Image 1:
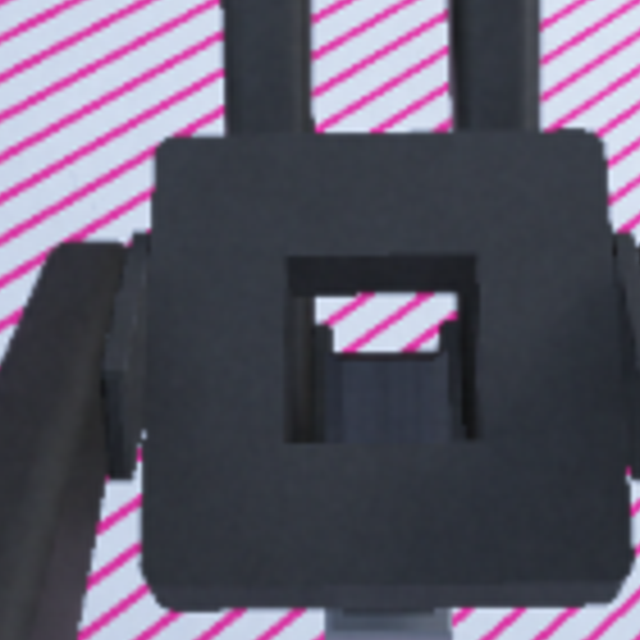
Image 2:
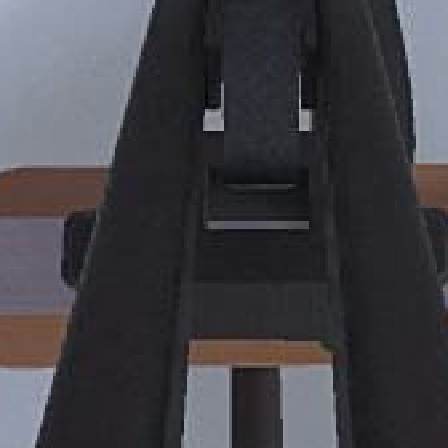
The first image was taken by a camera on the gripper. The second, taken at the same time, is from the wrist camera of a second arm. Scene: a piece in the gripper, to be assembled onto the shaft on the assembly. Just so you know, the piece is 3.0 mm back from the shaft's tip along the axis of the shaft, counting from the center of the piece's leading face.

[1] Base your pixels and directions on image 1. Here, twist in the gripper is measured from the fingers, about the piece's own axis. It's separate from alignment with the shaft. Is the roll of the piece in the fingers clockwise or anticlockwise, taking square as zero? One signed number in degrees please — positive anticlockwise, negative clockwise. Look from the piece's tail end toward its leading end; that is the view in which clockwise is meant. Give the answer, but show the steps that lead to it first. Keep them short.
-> Across its leading end, its midline runs from (159, 386) to (607, 380)
Square in the fingers, that would run from (159, 383) to (607, 383)
So it's rolled about 1° anticlockwise
Answer: 1
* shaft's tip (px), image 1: (388, 404)
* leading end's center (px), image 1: (383, 383)
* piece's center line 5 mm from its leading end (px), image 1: (382, 361)
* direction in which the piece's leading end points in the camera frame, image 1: [0.02, 0.42, 0.91]
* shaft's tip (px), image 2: (261, 173)
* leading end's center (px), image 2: (258, 196)
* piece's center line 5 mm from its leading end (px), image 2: (258, 230)
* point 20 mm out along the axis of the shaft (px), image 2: (261, 305)
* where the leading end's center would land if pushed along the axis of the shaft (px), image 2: (258, 176)
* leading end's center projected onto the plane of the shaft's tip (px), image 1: (383, 396)
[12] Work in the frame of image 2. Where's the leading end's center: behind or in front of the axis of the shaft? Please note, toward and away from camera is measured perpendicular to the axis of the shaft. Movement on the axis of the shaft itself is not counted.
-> in front
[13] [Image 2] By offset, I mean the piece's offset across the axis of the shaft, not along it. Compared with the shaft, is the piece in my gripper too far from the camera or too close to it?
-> It's too close to the camera.
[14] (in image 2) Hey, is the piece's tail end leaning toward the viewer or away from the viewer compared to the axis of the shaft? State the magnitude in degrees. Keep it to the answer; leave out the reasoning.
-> 0°
